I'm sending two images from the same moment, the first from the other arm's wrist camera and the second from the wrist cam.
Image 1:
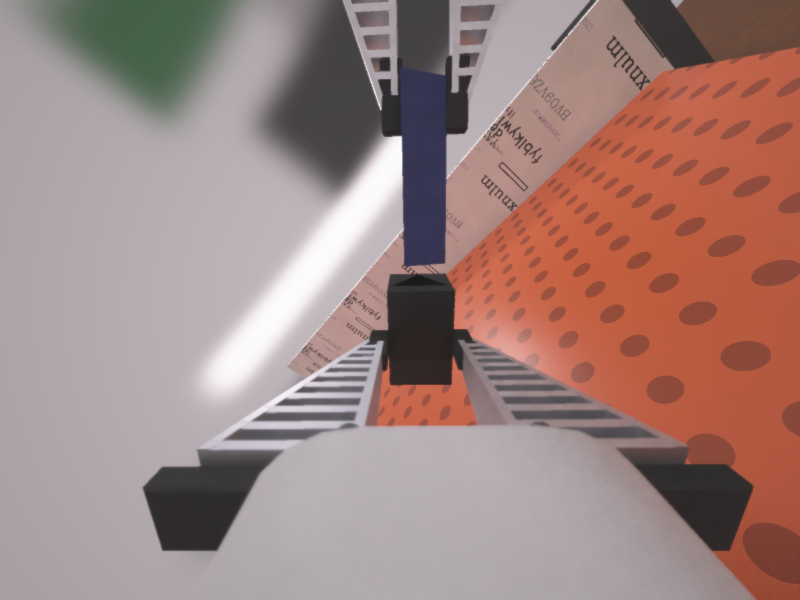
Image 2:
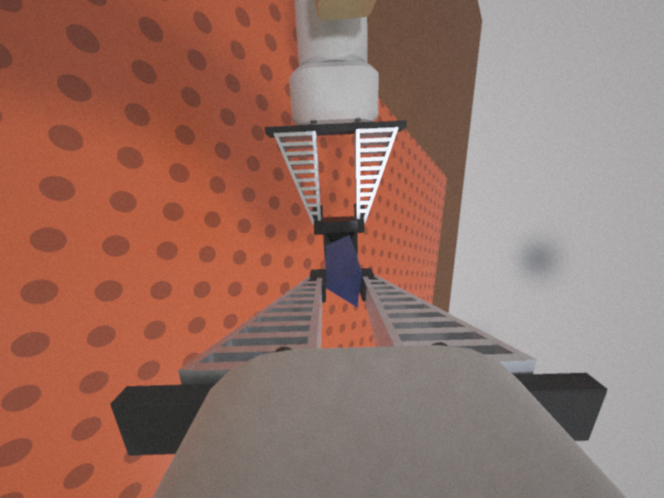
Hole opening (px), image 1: [419, 281]
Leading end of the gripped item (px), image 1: [419, 263]
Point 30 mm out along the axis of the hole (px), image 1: [419, 214]
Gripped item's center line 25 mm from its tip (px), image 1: [419, 208]
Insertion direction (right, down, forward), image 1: [0.02, 0.95, 0.31]
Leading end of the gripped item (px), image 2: [340, 246]
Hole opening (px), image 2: [340, 241]
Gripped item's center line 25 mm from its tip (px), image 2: [342, 257]
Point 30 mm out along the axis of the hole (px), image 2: [342, 248]
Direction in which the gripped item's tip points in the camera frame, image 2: [-0.02, -0.29, 0.96]
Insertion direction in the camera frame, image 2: [-0.01, -0.21, 0.98]
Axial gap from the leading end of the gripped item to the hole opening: 7.7 mm
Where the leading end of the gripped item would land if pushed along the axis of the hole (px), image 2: [340, 245]
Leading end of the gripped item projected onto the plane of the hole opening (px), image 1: [419, 279]
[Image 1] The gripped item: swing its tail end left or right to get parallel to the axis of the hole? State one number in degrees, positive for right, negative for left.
1
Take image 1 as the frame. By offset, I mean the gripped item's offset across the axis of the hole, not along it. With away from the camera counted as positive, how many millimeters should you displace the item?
-3.4 mm
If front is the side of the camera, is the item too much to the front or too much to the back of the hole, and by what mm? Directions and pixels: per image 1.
Too much to the back, 3.4 mm.
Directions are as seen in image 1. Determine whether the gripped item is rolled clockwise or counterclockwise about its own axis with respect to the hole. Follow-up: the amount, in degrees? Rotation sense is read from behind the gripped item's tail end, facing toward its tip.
23° counterclockwise
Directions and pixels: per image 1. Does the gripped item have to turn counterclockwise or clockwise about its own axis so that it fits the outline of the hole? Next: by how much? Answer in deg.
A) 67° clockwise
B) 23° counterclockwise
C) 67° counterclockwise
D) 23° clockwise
D
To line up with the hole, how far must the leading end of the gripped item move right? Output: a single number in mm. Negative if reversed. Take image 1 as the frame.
-0.2
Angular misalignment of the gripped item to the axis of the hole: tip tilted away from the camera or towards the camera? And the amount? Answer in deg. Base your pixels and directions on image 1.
5° towards
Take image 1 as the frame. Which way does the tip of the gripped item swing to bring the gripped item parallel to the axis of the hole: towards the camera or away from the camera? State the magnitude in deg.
5° away
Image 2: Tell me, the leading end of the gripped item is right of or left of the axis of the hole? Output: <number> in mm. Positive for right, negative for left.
-0.2
